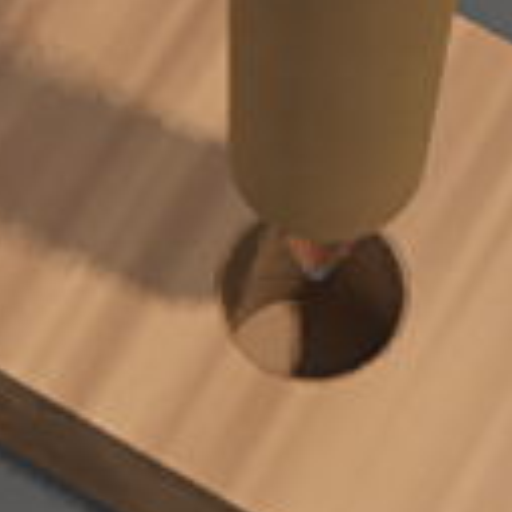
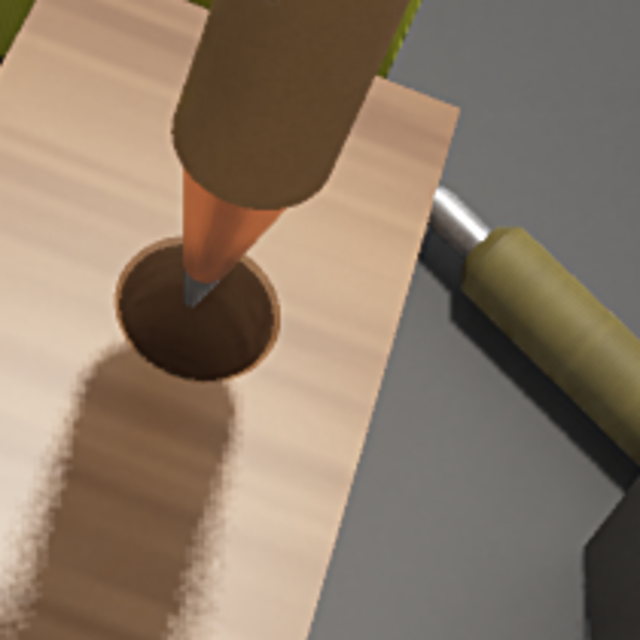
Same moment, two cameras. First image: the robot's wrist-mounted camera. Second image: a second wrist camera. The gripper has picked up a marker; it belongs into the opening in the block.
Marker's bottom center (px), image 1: (315, 271)
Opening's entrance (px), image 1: (313, 289)
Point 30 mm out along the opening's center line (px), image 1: (324, 163)
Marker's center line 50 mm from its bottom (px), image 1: (337, 35)
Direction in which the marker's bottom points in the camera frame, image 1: [0.02, 0.37, 0.93]
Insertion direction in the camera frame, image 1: [0.02, 0.37, 0.93]
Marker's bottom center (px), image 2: (190, 299)
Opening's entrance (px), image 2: (198, 307)
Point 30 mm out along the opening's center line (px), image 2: (265, 142)
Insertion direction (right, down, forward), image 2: [-0.29, 0.67, 0.68]
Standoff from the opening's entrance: 1 mm
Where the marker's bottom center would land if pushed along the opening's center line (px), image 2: (187, 306)
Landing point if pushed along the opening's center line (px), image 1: (314, 277)

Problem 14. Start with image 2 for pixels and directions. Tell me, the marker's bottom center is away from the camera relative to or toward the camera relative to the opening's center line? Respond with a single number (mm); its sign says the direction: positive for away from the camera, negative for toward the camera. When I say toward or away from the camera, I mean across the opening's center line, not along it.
0

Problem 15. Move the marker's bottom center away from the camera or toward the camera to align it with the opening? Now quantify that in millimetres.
0 mm

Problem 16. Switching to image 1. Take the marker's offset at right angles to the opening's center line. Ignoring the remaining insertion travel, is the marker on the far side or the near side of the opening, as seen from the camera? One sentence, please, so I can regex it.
It is on the far side.

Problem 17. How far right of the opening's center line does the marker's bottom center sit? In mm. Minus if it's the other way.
0
